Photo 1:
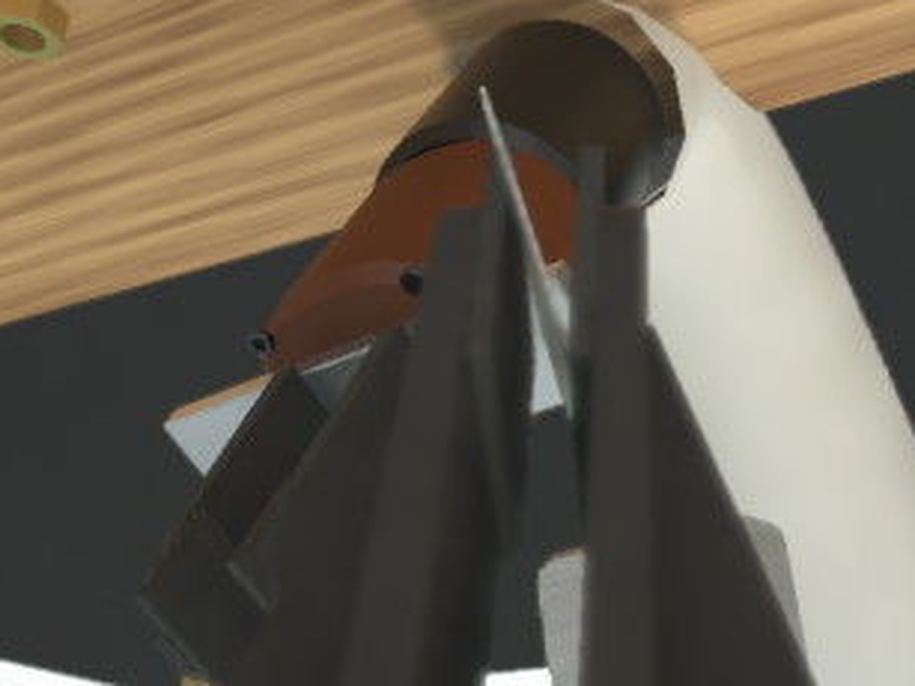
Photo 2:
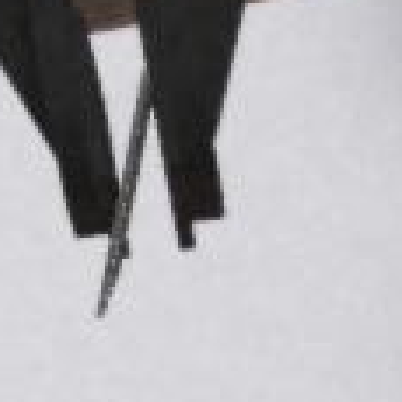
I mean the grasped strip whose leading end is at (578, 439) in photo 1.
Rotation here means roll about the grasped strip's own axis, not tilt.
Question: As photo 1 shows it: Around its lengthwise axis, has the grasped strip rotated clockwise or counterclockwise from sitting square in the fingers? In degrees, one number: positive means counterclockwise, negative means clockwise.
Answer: 19
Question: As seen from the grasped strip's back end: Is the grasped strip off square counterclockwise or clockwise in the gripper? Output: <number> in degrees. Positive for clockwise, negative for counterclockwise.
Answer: -19
